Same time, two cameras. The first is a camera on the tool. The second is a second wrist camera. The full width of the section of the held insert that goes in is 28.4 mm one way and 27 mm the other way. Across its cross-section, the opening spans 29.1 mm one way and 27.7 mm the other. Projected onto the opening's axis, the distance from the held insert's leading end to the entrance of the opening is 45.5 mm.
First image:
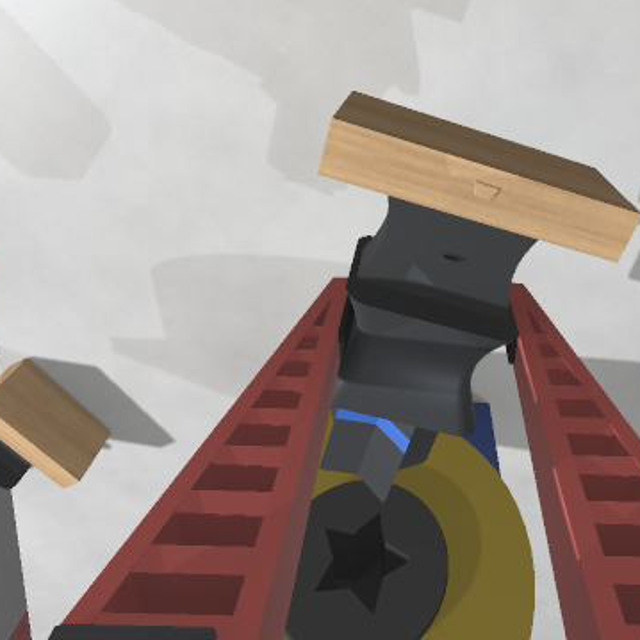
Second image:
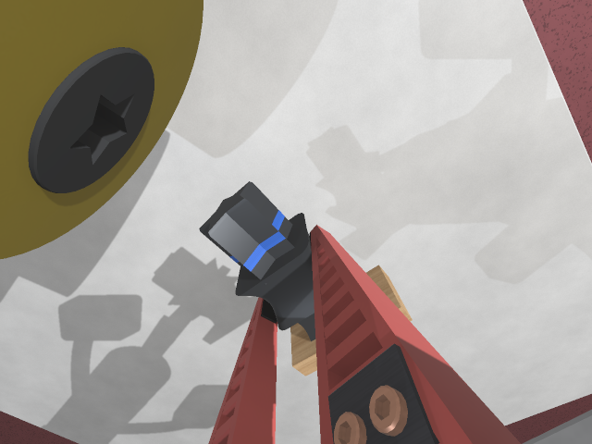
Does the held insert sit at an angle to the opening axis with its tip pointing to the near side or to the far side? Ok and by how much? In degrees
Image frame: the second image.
near side, 10 degrees
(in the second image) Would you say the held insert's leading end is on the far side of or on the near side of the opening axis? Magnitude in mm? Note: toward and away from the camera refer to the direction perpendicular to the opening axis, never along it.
far side, 2 mm
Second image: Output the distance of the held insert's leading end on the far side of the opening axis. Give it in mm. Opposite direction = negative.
+2
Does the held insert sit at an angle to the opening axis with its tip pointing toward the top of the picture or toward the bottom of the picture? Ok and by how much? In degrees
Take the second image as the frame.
up, 12 degrees
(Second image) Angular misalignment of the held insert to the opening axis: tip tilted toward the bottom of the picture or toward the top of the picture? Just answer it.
up
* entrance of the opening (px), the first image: x=361, y=558
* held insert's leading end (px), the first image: x=369, y=451
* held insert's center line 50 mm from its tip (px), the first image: x=429, y=293
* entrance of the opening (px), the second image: x=106, y=127
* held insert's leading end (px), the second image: x=224, y=207
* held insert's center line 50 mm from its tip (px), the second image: x=305, y=283
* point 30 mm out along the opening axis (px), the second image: x=190, y=178
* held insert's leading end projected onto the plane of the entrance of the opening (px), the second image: x=104, y=134
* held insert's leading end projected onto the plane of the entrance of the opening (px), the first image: x=371, y=557
